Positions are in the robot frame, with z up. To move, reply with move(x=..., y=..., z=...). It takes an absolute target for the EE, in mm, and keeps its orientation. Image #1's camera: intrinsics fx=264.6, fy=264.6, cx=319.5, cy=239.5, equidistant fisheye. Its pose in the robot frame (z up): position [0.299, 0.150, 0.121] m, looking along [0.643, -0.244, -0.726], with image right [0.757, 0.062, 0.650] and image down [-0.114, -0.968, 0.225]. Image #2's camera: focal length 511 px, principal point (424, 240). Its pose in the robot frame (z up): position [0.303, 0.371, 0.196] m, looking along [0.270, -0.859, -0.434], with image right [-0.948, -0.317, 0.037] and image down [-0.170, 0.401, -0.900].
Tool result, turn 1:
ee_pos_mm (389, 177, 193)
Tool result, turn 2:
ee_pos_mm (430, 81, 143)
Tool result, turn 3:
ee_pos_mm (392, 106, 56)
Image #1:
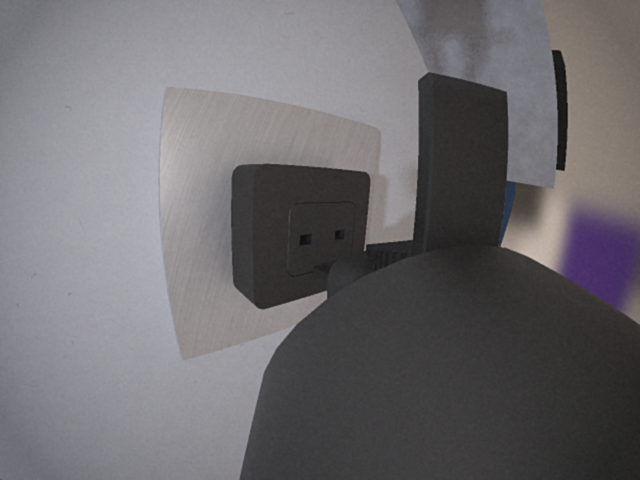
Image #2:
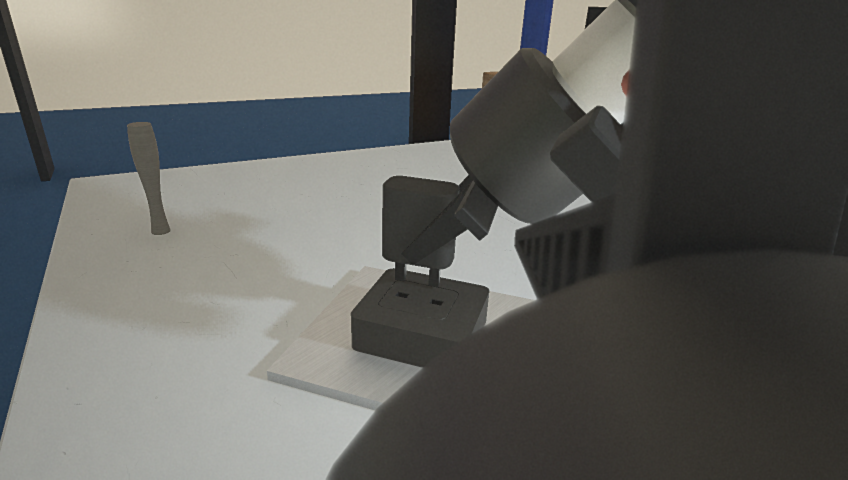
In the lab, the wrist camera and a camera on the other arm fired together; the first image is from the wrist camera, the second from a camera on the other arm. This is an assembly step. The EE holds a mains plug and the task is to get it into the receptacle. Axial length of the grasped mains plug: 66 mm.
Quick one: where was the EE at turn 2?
(430, 81, 143)
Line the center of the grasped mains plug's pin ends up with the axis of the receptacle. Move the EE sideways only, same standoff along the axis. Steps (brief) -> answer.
Now at (392, 106, 56)
Move by (-6, 14, 0)
x: 392 - 6 = 386
y: 106 + 14 = 120
z: 56 + 0 = 56
So: move(x=386, y=120, z=56)
